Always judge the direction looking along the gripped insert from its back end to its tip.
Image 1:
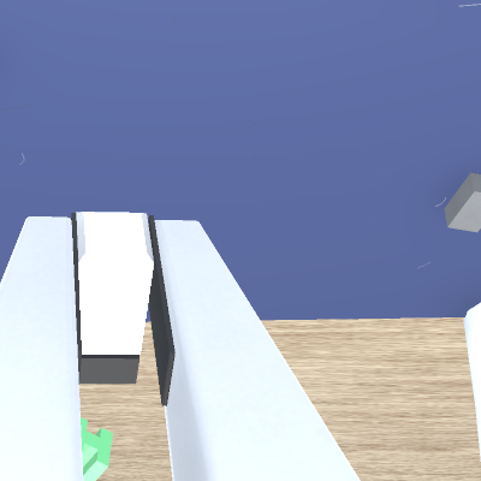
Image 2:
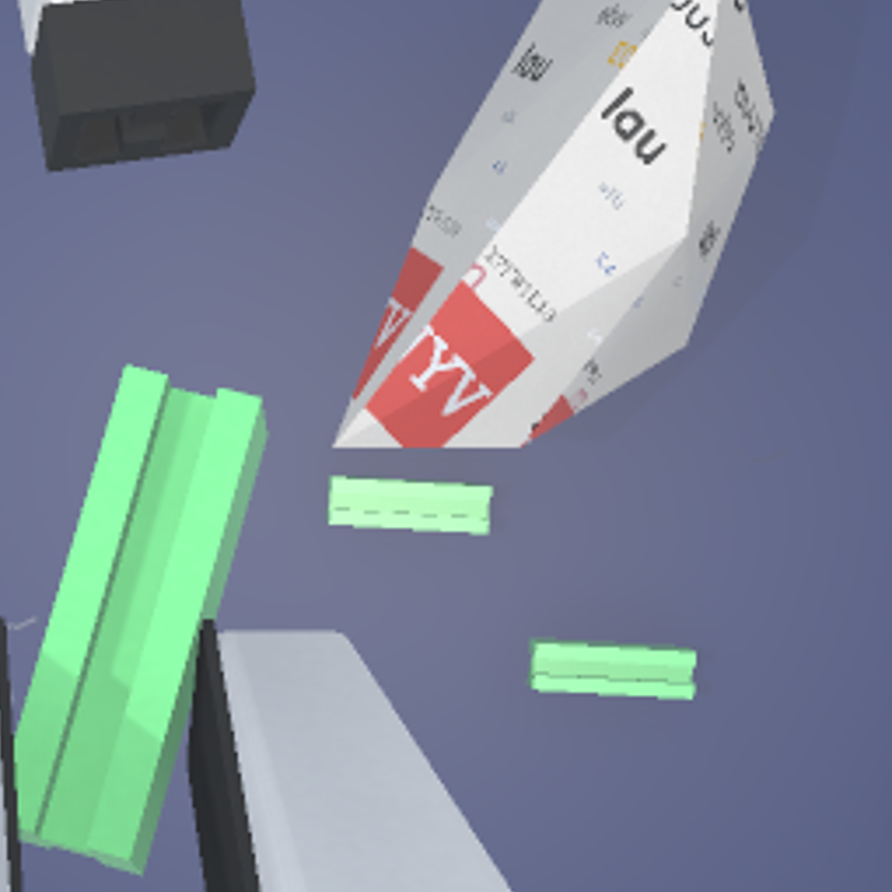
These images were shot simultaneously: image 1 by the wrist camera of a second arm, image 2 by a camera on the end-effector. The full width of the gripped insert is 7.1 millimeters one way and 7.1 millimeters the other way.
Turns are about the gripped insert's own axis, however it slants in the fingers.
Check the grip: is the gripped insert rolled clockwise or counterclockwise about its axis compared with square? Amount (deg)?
Counterclockwise, 12 degrees
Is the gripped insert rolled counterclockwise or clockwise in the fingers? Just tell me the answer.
Counterclockwise
